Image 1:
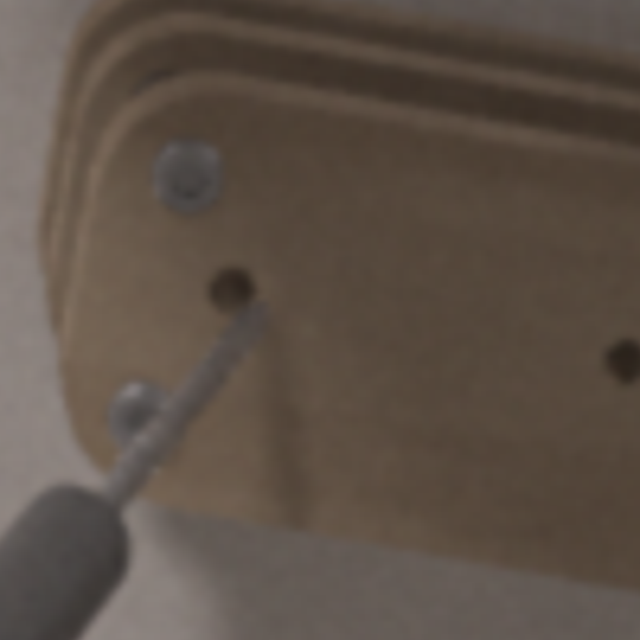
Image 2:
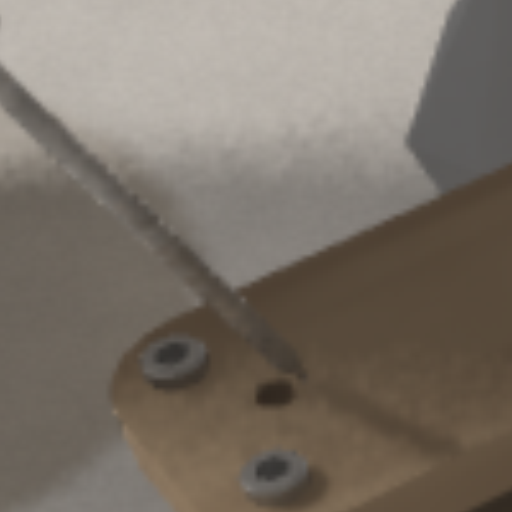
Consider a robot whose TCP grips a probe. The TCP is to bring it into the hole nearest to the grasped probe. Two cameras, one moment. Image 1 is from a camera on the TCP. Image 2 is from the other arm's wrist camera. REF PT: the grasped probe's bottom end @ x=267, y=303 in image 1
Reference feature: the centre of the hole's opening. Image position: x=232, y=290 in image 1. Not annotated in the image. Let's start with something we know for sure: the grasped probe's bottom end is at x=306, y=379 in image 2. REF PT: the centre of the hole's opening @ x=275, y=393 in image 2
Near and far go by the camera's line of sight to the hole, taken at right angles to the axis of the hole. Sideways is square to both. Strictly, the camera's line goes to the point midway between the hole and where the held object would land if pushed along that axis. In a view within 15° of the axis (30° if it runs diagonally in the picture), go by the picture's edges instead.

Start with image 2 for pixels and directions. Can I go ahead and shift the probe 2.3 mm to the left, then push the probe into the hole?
No. Tilt the probe's rear end 19.4° to the right and 10.2° away from the viewer, pivoting on its tip. Then make that move, and slide it straight in.
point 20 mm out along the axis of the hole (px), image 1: x=269, y=406
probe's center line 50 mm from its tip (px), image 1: x=12, y=622
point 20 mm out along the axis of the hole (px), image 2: x=191, y=160
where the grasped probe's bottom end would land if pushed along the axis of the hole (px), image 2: x=306, y=381
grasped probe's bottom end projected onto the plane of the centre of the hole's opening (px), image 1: x=267, y=302
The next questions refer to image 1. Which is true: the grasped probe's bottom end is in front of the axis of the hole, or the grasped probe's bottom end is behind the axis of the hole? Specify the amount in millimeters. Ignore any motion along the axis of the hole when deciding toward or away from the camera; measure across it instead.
behind, 1.4 mm
